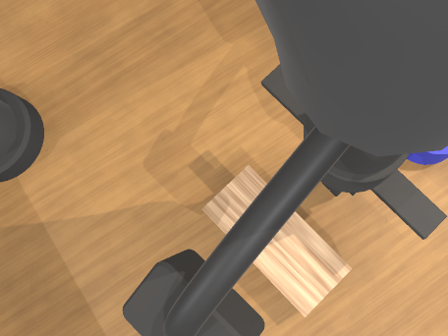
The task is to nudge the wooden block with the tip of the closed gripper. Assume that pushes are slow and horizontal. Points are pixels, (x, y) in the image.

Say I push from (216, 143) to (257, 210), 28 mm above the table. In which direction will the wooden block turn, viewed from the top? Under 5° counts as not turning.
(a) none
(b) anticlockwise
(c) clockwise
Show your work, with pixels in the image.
In the image, it goes mostly down.
The center of mass is at (277, 239).
The push's line passes through the center of mass.
Pushing down, through the center of mass, slides it with almost no turn.
Answer: a
